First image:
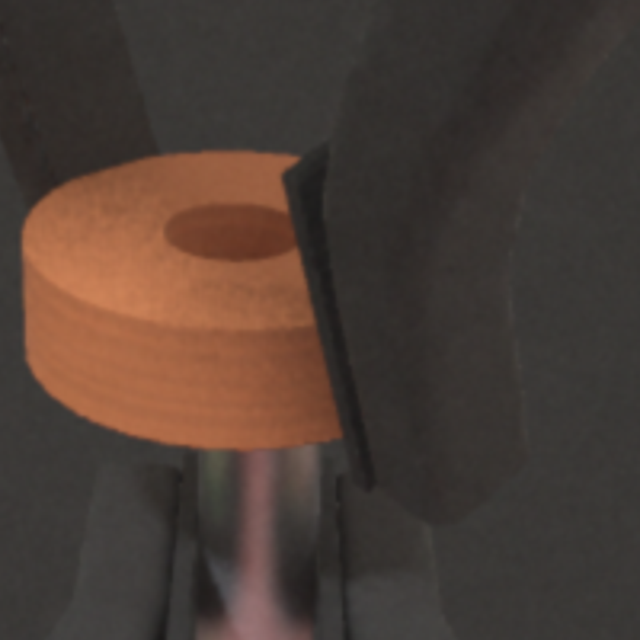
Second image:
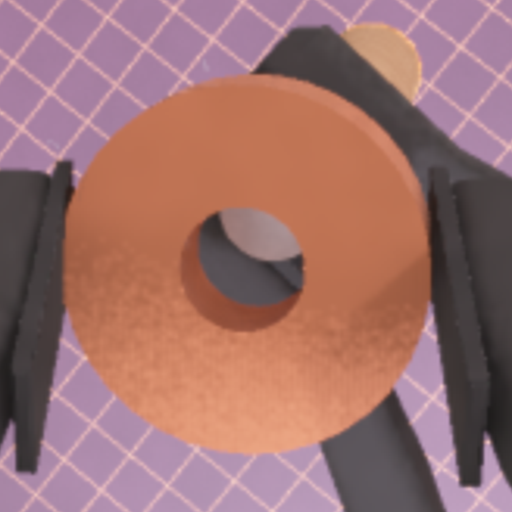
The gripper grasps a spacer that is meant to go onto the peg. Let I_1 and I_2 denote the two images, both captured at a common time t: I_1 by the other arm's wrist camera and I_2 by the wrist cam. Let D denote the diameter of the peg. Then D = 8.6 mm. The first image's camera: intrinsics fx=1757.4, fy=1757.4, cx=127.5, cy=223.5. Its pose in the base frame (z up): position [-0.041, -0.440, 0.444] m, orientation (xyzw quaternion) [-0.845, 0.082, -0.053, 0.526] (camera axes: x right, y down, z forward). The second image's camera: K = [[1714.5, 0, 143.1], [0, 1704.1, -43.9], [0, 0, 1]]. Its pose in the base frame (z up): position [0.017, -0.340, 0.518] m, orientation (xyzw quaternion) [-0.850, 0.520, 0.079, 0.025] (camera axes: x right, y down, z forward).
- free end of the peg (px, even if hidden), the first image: [261, 400]
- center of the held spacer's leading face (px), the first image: [231, 344]
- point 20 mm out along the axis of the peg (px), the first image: [268, 129]
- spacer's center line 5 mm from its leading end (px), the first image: [232, 277]
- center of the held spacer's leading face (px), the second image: [256, 247]
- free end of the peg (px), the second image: [271, 208]
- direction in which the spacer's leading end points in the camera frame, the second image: [0.19, -0.03, 0.98]
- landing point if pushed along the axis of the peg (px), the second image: [264, 236]
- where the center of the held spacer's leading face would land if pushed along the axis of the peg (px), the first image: [230, 408]
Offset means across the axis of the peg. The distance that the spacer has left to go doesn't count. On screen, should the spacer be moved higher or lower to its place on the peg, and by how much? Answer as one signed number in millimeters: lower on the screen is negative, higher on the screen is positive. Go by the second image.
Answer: +2.3 mm
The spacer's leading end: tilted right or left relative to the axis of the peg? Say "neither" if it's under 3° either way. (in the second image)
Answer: neither
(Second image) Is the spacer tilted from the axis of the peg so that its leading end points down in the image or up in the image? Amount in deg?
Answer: up, 0.1°
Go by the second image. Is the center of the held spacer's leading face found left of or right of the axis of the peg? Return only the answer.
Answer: left
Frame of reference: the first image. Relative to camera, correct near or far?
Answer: Far
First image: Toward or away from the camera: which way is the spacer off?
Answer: Toward the camera
